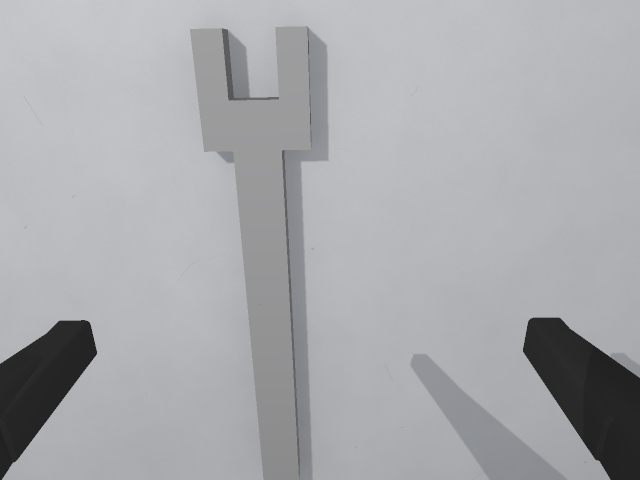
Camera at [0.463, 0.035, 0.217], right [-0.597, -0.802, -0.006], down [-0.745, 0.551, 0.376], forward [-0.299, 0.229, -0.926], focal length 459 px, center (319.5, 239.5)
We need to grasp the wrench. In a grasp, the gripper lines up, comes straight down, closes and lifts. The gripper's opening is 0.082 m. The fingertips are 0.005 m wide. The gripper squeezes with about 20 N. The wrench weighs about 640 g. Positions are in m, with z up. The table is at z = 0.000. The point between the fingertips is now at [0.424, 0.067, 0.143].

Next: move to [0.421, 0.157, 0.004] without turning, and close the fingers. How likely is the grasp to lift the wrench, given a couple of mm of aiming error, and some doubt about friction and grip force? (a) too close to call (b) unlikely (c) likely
b
